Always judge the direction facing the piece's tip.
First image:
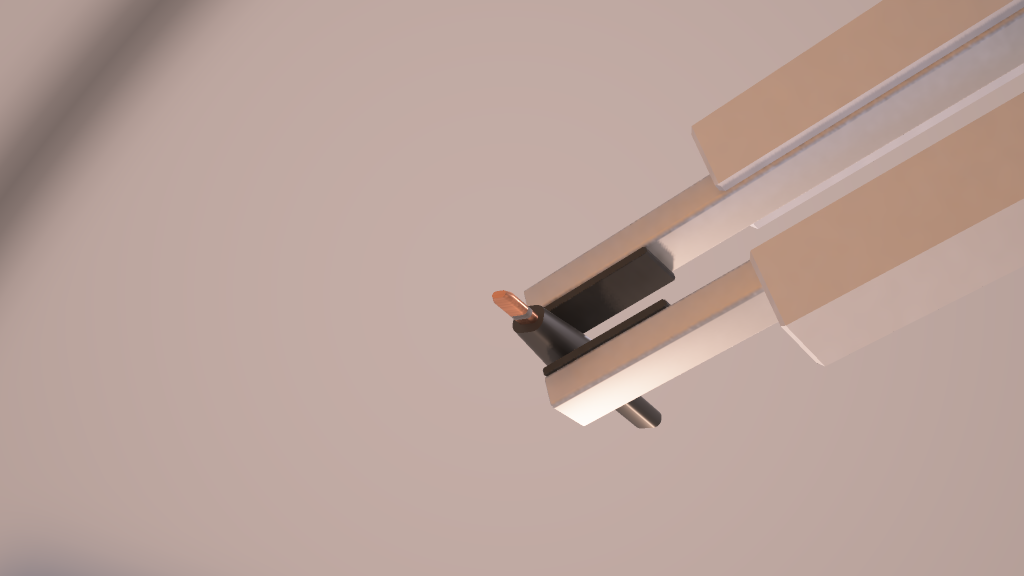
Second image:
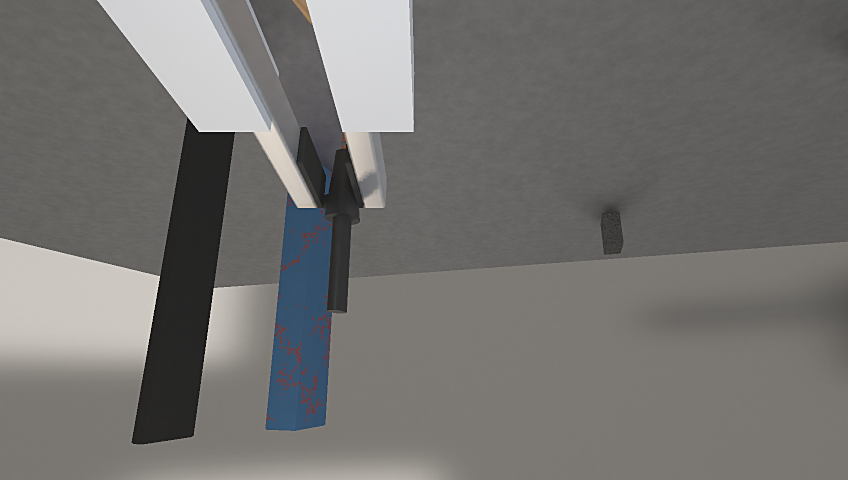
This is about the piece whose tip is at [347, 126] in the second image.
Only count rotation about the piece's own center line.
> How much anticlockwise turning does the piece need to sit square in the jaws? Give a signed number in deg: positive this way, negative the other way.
23
